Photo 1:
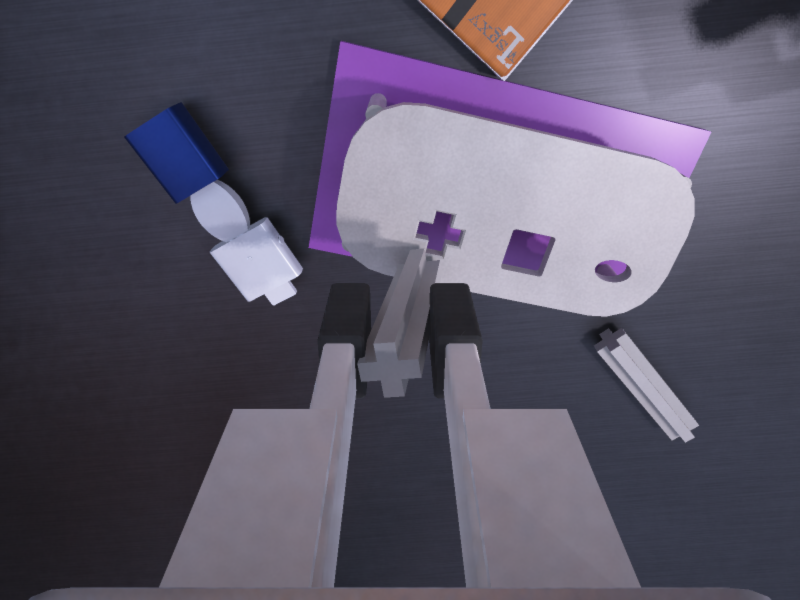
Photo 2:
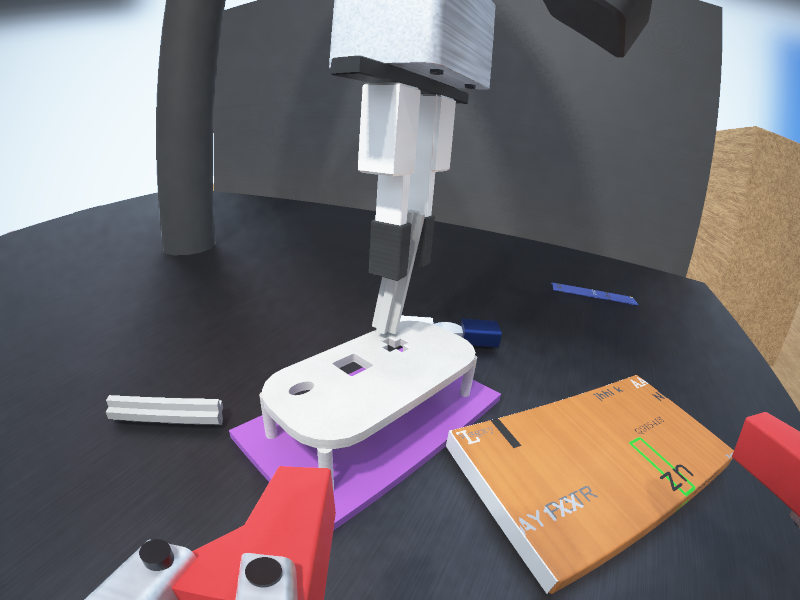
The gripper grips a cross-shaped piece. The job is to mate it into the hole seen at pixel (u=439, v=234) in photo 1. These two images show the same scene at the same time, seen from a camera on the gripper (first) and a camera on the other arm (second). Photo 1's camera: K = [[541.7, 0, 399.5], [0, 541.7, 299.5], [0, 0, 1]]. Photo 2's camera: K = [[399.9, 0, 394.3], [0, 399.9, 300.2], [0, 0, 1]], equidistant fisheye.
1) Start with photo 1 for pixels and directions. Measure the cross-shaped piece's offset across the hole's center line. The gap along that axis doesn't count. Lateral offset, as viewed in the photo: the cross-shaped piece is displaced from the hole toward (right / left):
Left

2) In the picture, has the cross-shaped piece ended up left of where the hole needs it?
Yes

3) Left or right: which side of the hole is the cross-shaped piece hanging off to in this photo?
left

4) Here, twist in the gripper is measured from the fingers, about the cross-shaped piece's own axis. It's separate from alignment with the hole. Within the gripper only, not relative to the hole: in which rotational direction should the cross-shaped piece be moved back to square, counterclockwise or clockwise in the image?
Clockwise

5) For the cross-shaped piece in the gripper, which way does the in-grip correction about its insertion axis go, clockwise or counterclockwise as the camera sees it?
clockwise

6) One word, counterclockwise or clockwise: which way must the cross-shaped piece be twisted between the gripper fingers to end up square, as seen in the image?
clockwise

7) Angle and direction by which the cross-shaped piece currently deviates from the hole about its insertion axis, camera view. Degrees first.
22° counterclockwise

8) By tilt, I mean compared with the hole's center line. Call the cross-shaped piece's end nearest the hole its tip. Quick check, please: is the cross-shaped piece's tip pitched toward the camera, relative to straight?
No

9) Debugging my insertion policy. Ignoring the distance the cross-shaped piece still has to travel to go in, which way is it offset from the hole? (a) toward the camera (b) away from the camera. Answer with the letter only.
b

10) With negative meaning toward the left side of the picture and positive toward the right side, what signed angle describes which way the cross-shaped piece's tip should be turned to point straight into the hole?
-7°
